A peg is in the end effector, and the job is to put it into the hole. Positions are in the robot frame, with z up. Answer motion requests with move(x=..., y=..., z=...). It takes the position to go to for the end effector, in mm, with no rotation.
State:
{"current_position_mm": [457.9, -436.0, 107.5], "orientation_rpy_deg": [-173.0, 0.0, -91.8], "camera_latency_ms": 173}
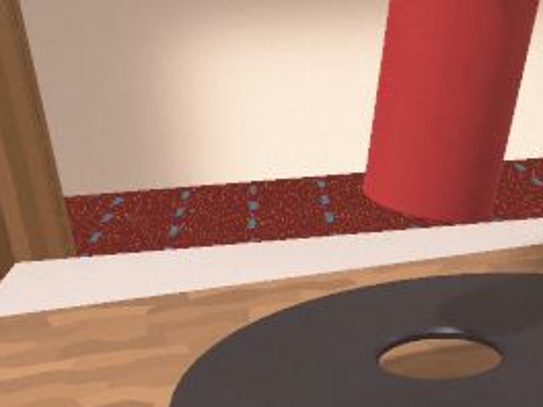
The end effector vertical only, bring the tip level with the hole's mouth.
move(x=457.9, y=-436.0, z=74.9)
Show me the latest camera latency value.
173 ms
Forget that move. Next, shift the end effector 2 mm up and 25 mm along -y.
move(x=457.9, y=-461.0, z=109.5)
